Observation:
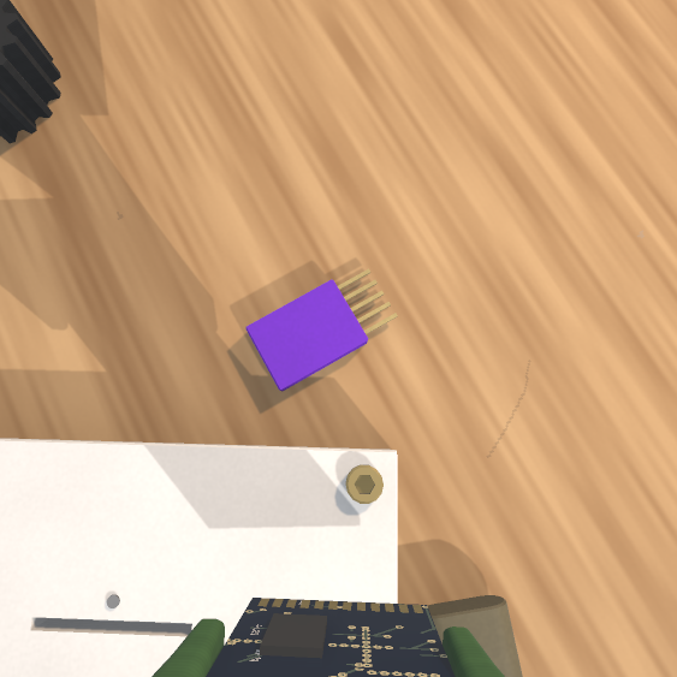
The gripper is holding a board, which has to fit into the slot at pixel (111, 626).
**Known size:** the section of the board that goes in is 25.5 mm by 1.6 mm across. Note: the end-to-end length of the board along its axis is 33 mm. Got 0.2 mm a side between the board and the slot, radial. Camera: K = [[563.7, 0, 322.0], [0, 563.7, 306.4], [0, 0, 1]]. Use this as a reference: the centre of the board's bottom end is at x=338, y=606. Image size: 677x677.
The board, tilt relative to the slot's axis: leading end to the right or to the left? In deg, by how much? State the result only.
Right, 2°
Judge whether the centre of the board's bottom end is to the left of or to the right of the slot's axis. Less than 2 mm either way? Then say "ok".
Right
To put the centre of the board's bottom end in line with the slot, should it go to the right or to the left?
Left
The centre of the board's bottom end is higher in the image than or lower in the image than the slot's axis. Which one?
Higher
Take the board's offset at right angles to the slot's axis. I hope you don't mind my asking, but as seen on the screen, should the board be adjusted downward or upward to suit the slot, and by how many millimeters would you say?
Downward, 5 mm
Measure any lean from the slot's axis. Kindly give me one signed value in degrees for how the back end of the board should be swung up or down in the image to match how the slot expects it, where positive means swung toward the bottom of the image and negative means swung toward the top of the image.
-2°
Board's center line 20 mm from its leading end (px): x=333, y=663
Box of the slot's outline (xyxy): [30, 617, 192, 636]
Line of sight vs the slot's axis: 25°
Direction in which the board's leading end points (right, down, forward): [0.06, 0.20, 0.98]
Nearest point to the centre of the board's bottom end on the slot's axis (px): x=90, y=644
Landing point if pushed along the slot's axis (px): x=338, y=592
